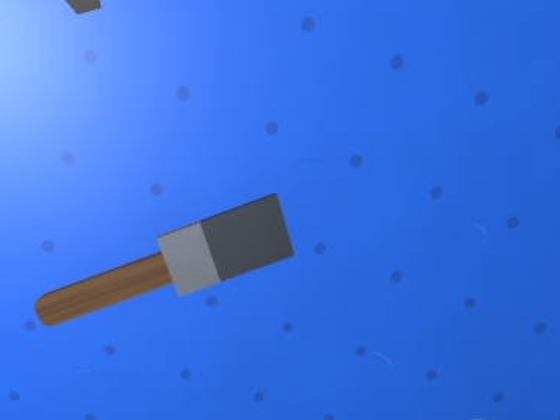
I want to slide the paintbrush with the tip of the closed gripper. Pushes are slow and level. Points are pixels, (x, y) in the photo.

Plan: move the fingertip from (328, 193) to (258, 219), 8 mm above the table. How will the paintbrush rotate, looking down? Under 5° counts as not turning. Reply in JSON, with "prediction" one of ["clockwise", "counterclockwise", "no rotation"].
{"prediction": "no rotation"}
